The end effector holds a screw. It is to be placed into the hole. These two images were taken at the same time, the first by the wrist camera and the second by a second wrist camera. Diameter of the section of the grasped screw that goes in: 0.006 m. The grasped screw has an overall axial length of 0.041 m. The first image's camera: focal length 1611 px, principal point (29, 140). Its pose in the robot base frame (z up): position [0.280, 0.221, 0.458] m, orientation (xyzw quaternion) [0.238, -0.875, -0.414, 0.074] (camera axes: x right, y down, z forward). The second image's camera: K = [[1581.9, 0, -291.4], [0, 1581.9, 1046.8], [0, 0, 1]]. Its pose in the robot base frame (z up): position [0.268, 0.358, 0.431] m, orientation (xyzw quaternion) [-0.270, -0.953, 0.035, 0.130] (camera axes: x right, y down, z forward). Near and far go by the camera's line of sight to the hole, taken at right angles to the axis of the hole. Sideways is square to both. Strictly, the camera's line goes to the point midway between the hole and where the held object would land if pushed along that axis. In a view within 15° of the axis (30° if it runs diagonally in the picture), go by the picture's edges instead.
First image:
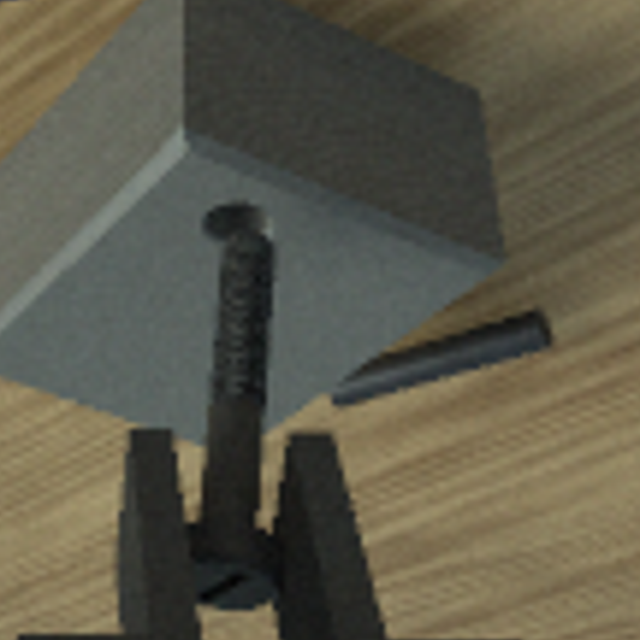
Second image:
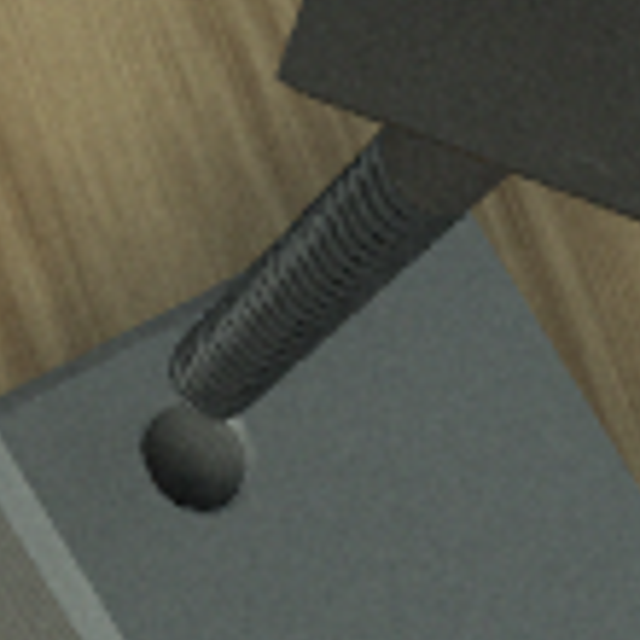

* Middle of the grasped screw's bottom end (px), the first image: (249, 246)
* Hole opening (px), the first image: (237, 225)
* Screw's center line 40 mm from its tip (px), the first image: (224, 577)
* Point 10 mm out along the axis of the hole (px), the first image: (238, 297)
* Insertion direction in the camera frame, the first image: [0.07, -0.76, 0.65]
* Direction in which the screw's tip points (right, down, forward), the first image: [0.15, -0.75, 0.64]
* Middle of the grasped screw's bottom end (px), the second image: (211, 377)
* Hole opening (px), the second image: (198, 453)
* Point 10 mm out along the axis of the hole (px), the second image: (288, 368)
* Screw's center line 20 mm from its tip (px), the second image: (414, 181)
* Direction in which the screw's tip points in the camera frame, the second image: [-0.19, 0.07, 0.98]
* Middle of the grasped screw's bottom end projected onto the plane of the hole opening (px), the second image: (170, 418)
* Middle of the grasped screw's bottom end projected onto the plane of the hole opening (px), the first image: (248, 211)
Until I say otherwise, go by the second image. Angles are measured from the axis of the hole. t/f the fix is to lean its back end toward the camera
false
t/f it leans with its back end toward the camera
true
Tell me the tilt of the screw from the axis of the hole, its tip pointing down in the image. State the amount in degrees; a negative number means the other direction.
-1
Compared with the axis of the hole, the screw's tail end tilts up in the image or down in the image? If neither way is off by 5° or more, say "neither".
neither
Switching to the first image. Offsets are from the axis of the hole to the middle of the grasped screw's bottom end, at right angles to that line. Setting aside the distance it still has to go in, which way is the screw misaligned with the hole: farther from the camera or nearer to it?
Nearer
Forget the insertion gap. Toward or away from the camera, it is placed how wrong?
Too much toward the camera
